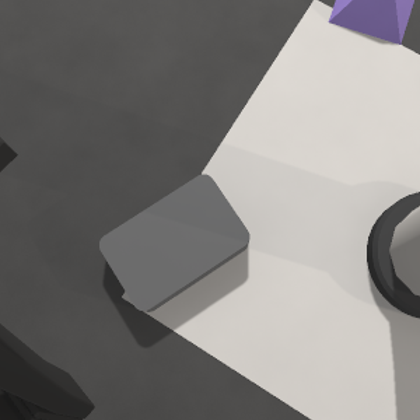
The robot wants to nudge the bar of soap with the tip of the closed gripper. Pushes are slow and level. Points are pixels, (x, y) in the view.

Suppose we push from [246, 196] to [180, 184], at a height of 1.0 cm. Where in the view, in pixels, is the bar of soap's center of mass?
[176, 243]

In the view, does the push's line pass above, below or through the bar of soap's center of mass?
Above it

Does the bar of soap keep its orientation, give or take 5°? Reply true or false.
false
